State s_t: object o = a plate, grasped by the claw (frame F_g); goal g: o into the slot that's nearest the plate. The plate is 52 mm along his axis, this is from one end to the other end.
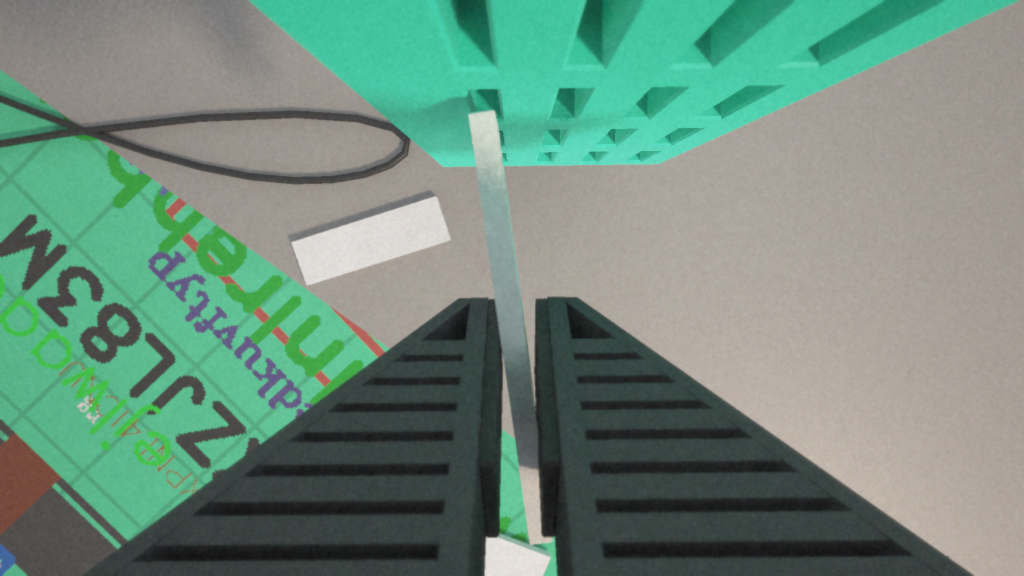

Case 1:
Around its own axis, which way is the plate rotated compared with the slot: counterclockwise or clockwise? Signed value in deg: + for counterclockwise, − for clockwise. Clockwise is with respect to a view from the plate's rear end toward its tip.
0
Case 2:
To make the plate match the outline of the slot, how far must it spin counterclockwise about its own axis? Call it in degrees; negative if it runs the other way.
0
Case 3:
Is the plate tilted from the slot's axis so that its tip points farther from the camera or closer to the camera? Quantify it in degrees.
2 degrees closer
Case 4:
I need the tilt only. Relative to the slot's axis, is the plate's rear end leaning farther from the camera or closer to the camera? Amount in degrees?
2 degrees farther
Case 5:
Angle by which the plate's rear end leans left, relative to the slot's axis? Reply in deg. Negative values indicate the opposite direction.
-7
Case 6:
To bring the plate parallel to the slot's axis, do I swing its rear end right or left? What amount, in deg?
7 degrees left
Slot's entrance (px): (485, 107)
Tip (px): (485, 122)
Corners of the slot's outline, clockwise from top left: (465, 90), (497, 89), (501, 121), (477, 121)
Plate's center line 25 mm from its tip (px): (512, 317)
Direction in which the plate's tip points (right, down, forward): [-0.13, -0.98, -0.15]
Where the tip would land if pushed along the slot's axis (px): (485, 108)
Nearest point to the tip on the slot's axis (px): (486, 122)
